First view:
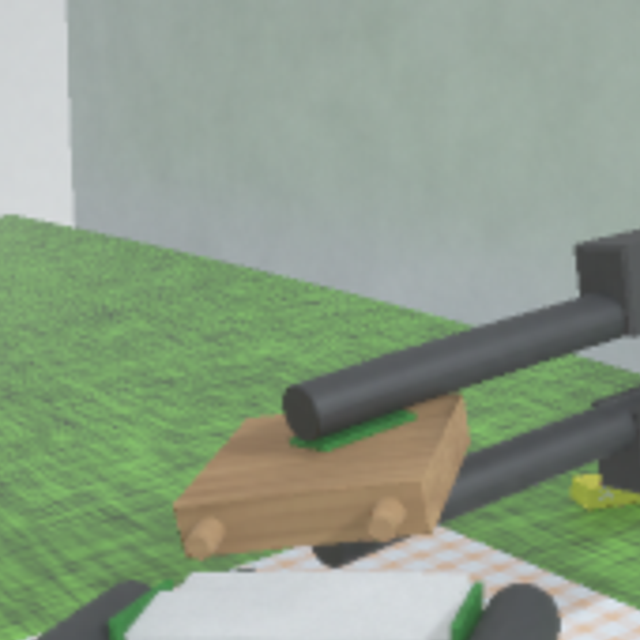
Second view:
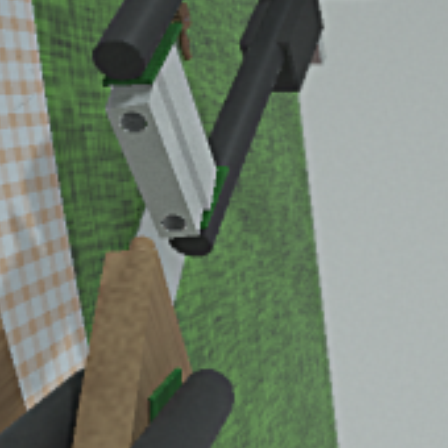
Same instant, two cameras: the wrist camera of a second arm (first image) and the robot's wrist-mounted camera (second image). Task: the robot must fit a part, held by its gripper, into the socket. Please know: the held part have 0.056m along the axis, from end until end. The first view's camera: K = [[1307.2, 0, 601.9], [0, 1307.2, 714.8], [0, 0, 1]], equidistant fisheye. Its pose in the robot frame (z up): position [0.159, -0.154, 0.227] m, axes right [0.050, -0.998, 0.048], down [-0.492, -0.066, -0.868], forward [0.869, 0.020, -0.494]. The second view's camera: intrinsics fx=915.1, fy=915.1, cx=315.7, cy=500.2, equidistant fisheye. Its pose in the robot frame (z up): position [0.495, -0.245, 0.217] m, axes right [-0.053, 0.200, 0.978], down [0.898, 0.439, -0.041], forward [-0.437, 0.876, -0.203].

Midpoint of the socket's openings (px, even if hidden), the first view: (329, 602)
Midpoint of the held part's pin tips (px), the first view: (287, 538)
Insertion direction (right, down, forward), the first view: [-0.05, 0.50, -0.86]
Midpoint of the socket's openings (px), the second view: (154, 175)
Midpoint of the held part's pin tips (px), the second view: (157, 291)
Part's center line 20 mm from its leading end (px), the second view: (148, 362)
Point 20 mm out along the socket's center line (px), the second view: (141, 237)
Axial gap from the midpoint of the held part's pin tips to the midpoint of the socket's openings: 25 mm
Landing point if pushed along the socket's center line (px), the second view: (172, 214)
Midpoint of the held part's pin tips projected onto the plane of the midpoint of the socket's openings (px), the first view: (246, 598)
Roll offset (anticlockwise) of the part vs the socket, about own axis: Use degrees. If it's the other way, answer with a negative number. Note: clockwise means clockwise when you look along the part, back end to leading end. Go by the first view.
-6
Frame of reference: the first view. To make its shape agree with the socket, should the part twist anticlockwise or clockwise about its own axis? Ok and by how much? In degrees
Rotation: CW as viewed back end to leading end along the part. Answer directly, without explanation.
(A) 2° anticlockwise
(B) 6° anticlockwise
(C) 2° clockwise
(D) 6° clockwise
B
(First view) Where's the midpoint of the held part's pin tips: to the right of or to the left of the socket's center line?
Left
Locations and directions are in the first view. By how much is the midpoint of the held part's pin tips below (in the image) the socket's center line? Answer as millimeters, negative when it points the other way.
-1
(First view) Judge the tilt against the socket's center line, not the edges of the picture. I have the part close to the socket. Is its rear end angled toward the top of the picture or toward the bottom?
Top
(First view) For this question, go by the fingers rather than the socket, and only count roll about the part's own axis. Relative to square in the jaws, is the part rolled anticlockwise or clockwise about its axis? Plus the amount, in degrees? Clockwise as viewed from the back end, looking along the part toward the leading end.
0°
